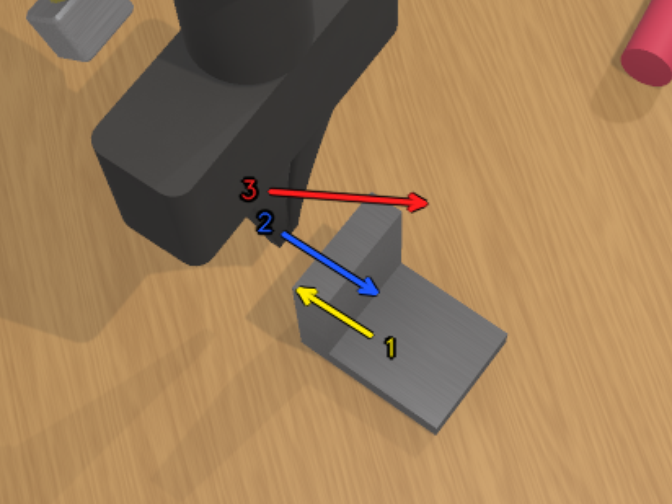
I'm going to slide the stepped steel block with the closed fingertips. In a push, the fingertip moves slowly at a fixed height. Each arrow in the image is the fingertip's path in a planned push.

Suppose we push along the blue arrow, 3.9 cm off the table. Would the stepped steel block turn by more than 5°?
No.
